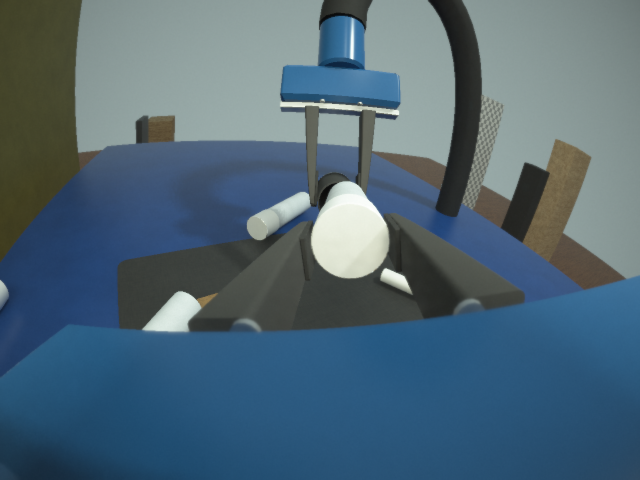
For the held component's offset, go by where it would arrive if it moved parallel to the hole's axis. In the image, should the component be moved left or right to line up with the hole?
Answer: Left

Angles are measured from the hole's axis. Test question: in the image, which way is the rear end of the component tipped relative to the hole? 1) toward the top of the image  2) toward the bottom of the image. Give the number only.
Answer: 1

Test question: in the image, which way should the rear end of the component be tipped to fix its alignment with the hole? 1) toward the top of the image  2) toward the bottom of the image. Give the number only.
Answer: 2

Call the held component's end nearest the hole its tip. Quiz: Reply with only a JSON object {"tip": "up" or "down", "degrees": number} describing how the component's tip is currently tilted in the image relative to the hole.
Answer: {"tip": "down", "degrees": 3.0}

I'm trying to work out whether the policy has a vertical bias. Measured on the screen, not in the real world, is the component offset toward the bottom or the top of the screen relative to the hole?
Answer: Top

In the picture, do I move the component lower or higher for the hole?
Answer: Move it lower in the picture.

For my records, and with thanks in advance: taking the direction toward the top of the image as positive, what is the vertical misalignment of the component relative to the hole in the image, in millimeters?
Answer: +2.5 mm

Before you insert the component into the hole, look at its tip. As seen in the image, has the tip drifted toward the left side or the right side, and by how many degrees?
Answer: The right side, 5.1 degrees

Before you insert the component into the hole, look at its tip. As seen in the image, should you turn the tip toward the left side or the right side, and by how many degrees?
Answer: The left side, 5.1 degrees

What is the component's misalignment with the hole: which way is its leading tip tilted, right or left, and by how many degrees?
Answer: Right, 5.1 degrees
